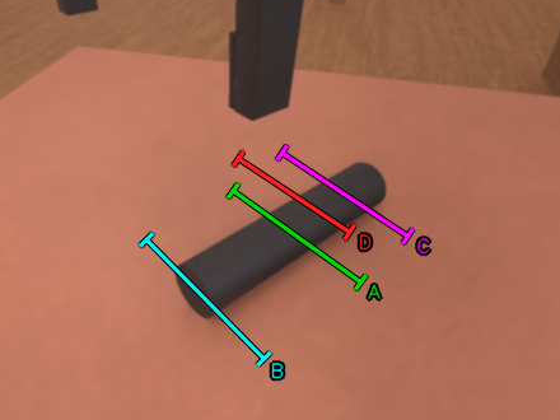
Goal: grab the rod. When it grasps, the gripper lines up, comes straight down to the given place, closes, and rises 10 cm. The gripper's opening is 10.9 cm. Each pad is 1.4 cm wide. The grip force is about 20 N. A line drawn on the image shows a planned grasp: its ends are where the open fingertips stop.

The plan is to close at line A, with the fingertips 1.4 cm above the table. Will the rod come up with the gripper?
Yes.
